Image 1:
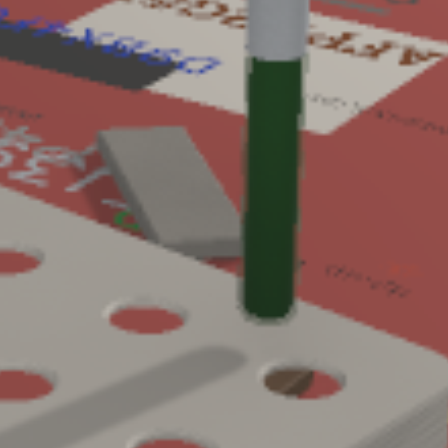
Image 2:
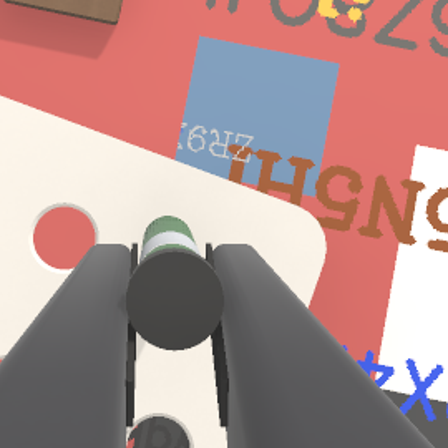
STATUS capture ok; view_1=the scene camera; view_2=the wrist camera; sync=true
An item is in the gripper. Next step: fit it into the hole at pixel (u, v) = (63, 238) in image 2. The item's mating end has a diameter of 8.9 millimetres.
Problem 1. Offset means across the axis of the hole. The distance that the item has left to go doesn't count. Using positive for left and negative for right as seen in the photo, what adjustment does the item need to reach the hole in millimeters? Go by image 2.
+19 mm
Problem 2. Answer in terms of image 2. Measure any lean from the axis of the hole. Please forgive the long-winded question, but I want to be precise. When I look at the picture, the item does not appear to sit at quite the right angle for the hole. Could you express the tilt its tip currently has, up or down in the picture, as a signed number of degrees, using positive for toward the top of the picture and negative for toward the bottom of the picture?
+4°
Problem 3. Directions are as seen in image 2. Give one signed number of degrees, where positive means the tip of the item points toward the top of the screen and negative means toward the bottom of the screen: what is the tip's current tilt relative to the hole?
4
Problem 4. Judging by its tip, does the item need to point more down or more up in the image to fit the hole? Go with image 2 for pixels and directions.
down
